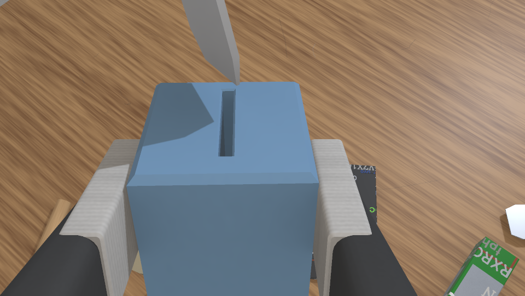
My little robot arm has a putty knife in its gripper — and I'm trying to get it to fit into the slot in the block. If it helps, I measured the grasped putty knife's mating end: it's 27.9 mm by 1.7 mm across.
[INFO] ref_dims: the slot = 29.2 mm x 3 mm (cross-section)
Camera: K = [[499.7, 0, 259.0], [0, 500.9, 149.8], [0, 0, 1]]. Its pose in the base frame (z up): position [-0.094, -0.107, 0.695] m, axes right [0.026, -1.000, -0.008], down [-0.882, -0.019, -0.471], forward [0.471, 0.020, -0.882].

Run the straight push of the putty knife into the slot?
No. Tilt the putty knife's tail end 13° to the right, pivoting on its leading end. Twist it 25° clockwise, as seen from its tail end. Shift the putty knife 0.8 mm to the right and 11.1 mm nearer to the camera. Then guide it straight in.
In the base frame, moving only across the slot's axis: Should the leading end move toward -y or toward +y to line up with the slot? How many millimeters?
-y, 1.9 mm
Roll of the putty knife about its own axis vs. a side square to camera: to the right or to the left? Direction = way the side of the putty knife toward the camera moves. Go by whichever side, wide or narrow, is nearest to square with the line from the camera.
right
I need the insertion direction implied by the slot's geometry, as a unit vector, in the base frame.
[-0.45, 0.00, -0.89]
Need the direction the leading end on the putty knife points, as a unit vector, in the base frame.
[-0.43, -0.22, -0.87]
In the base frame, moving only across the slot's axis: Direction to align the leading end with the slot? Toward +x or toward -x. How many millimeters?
-x, 9.8 mm
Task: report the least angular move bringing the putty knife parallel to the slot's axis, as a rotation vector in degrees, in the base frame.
[12, 0, -6]
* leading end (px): (221, 71)
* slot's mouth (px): (226, 119)
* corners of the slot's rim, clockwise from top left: (222, 89), (233, 89), (232, 155), (217, 155)
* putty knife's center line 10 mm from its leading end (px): (210, 33)
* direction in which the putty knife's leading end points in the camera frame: [0.22, 0.80, 0.56]
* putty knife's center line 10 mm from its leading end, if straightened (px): (219, 32)
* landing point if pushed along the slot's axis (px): (222, 96)
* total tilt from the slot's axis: 13°
